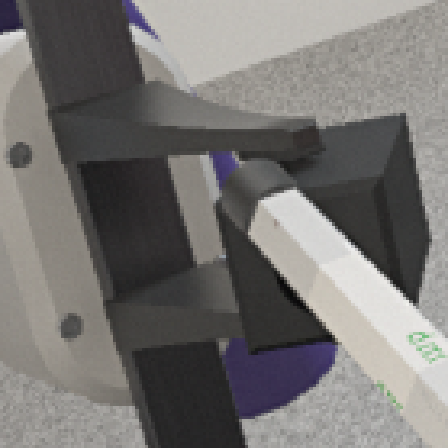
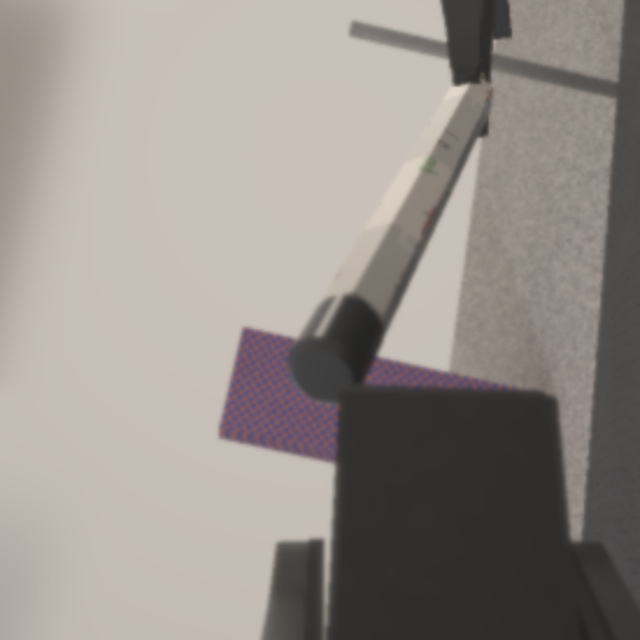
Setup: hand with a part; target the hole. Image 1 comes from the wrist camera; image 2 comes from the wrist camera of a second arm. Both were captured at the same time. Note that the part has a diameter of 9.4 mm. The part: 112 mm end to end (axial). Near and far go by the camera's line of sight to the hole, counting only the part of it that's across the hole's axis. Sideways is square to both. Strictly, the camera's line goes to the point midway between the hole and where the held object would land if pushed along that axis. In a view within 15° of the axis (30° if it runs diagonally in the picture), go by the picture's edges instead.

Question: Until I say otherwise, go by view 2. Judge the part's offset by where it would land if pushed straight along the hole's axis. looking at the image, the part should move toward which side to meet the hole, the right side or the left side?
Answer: the right side
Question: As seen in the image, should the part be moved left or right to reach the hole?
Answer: Right
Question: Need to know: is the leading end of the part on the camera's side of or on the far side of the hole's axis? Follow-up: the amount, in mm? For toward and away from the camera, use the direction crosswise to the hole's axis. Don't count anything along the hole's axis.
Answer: camera's side, 5.9 mm
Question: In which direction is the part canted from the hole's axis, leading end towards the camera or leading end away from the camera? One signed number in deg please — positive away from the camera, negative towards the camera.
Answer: -29
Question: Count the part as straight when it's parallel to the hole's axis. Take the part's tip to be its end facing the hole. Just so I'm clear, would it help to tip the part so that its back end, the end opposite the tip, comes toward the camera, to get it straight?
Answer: Yes
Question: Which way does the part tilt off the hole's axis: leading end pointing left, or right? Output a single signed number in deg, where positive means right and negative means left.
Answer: -14
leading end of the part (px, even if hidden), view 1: [252, 188]
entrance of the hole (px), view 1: [322, 271]
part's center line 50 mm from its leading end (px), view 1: [419, 370]
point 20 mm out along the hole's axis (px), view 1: [298, 325]
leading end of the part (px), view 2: [322, 376]
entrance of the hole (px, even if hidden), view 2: [445, 429]
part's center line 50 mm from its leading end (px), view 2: [420, 193]
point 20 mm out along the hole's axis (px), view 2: [442, 278]
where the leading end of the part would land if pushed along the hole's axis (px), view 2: [320, 403]
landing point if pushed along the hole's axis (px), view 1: [257, 182]
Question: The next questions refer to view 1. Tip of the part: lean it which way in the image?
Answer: Right
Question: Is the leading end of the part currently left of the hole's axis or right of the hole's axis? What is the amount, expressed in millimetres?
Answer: left, 13.7 mm
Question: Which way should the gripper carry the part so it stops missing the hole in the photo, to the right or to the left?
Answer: It should carry it to the right.
